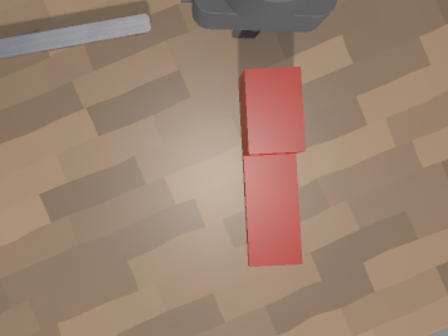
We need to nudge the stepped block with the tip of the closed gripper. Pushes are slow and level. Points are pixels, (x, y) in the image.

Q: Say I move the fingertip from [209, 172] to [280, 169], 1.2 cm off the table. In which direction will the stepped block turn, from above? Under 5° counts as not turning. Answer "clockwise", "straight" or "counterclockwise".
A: counterclockwise
